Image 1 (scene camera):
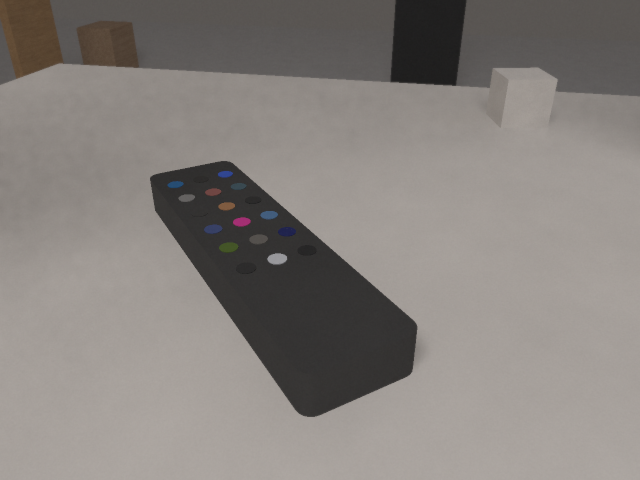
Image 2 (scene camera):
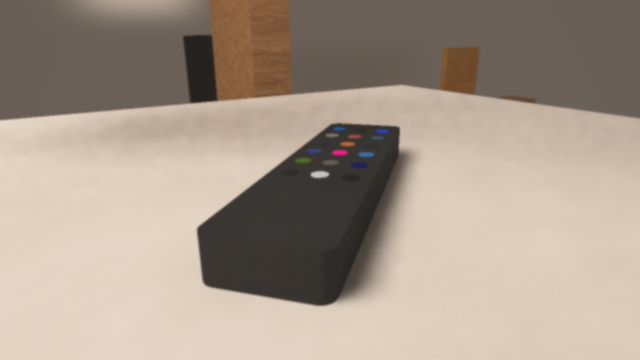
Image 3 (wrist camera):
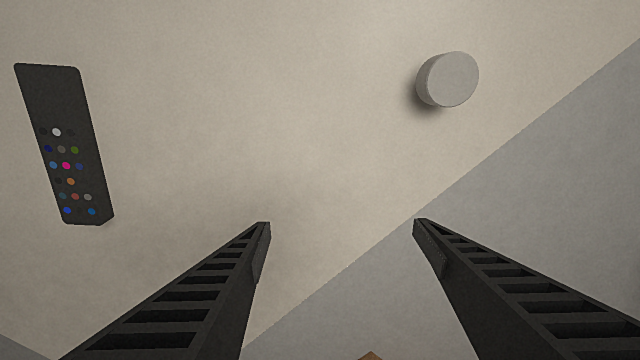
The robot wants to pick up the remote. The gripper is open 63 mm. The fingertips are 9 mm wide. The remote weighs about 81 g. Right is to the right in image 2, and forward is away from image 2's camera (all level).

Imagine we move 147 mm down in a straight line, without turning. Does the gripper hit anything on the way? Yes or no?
No
